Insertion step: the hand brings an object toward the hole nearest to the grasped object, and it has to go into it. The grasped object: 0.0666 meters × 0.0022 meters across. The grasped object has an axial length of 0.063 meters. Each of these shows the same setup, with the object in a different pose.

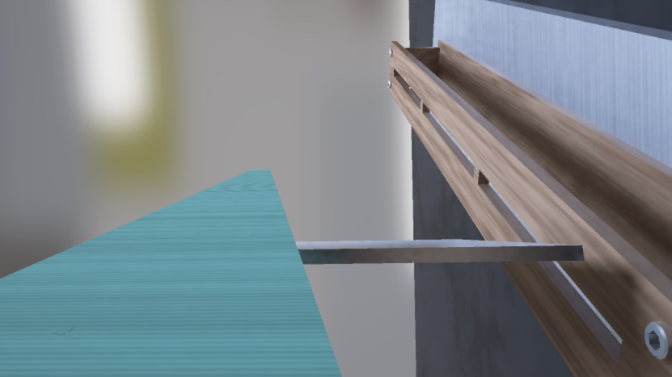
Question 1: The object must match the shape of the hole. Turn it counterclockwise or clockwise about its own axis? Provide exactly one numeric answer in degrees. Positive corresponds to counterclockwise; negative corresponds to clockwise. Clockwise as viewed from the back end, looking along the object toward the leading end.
-28

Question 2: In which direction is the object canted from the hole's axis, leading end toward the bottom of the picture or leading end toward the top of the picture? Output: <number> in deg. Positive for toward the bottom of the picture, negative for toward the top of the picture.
0

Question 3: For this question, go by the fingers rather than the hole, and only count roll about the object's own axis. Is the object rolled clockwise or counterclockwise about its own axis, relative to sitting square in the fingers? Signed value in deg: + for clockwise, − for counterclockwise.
-28

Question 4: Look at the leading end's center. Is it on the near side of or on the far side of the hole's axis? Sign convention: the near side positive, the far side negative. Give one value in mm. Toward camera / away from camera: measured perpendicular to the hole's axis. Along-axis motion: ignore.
2.4

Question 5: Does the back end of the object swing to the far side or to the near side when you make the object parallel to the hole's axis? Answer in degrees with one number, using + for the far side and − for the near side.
0

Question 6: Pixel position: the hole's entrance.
[528, 239]

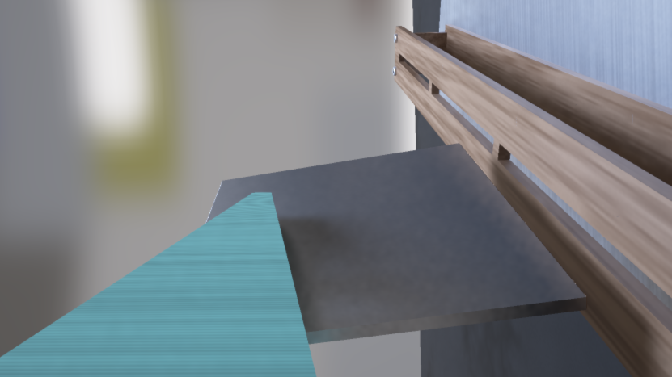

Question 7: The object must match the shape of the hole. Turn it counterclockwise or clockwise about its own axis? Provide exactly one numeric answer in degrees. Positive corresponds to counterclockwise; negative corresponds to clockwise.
1

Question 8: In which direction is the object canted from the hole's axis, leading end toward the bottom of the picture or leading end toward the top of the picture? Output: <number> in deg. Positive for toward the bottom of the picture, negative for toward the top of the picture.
-8

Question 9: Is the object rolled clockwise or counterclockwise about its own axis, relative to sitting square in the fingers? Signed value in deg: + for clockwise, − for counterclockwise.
0

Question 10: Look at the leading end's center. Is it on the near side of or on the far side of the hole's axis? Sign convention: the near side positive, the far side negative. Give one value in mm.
-7.6

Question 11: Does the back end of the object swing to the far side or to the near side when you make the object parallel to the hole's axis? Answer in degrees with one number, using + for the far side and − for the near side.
-4

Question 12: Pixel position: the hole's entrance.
[562, 212]

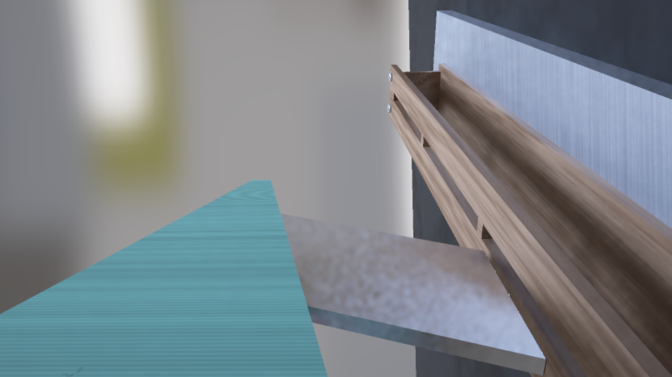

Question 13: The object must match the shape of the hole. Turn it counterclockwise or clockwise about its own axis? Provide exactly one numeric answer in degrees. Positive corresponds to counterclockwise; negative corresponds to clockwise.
-17

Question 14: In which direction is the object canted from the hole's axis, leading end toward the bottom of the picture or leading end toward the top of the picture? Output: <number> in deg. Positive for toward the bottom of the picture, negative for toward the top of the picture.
13

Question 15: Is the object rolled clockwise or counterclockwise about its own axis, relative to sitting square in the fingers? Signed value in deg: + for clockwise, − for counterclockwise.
-18

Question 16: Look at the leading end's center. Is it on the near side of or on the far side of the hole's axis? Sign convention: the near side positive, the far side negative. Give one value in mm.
7.2

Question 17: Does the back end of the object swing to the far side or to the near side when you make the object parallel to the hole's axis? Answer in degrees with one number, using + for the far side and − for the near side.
-8

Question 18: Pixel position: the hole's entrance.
[536, 314]

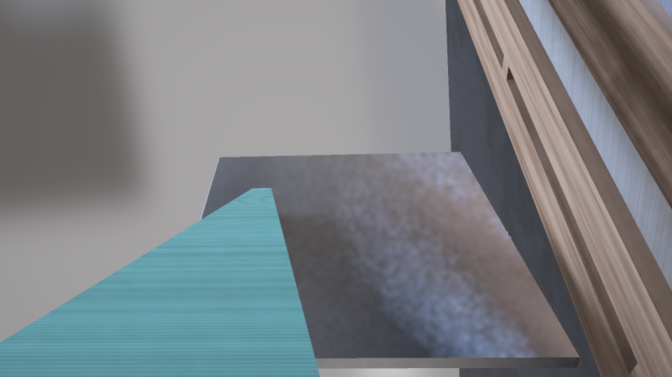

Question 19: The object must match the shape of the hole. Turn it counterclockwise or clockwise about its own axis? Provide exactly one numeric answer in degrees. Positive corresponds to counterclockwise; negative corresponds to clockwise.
-20

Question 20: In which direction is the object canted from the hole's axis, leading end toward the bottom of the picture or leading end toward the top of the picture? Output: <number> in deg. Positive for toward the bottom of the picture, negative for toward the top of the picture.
5

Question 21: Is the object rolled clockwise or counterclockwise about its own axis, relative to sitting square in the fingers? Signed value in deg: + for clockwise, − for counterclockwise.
7

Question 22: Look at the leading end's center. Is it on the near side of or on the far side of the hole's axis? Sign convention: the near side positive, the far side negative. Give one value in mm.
-6.4

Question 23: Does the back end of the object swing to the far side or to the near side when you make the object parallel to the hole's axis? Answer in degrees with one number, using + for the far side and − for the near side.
7

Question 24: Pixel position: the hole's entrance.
[556, 187]

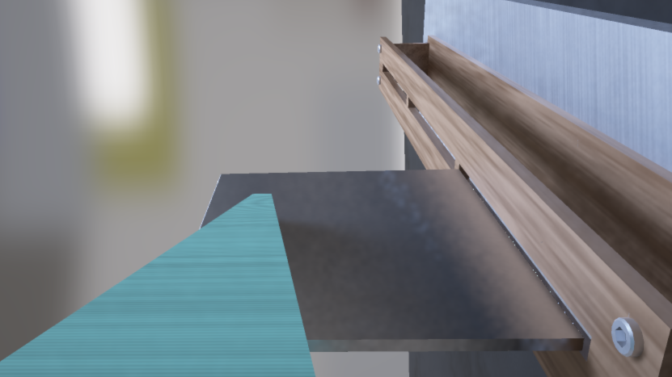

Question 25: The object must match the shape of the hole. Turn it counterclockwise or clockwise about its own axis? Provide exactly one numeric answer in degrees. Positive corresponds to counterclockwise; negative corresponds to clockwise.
0

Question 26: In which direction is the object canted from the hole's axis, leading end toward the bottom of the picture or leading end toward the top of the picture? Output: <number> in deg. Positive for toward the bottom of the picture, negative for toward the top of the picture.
0

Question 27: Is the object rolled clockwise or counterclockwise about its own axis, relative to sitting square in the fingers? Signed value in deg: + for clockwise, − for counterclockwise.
0

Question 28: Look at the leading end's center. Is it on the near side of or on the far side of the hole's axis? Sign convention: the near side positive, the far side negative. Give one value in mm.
0.0

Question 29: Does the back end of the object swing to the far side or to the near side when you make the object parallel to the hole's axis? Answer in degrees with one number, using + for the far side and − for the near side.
0

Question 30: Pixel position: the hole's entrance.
[504, 233]

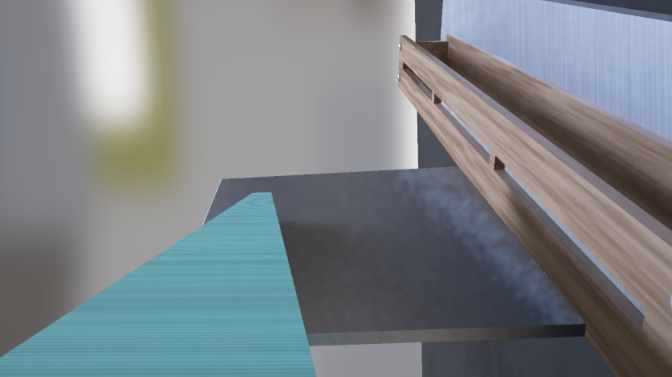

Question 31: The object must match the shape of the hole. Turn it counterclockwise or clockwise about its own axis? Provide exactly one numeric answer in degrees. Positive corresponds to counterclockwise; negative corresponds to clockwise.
-1

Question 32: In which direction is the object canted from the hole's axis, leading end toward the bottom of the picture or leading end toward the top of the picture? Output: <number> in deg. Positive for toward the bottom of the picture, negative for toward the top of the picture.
-2

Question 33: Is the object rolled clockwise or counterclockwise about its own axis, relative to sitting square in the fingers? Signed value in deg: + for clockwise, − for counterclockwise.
-1

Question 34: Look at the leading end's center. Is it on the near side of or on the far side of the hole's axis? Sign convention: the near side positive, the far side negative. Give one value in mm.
6.8

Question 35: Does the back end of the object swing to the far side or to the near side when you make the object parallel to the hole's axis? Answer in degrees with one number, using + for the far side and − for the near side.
-1

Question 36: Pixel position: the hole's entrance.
[548, 219]

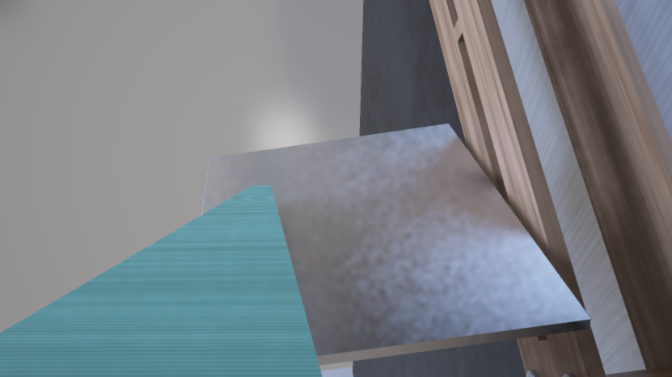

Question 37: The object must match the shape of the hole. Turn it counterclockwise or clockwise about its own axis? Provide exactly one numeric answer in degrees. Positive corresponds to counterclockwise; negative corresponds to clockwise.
-40

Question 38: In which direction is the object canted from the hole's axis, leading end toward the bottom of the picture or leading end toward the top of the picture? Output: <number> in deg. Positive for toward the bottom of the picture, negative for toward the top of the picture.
-1

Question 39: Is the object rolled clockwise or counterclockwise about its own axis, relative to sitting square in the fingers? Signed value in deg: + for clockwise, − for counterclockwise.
10

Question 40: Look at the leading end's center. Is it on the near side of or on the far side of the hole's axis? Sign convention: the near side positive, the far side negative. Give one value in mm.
5.4

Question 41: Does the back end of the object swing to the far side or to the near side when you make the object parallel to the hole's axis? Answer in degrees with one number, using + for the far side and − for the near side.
-1

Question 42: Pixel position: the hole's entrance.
[497, 173]

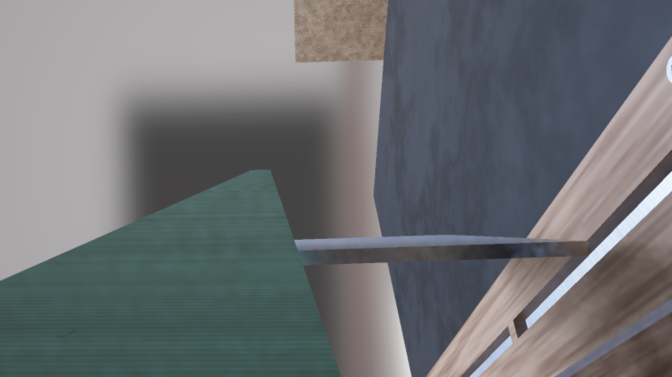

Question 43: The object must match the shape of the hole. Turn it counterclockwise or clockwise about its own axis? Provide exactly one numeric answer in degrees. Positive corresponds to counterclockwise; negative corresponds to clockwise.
28

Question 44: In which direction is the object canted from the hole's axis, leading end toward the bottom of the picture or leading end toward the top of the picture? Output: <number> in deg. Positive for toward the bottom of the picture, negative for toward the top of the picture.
-1

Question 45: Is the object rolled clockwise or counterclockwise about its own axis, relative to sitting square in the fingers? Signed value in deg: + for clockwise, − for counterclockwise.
-28

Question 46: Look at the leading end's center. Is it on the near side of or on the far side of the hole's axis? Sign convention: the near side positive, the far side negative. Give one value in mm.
-13.8

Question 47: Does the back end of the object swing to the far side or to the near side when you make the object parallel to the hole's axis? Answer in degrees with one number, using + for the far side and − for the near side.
2

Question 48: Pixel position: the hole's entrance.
[575, 268]
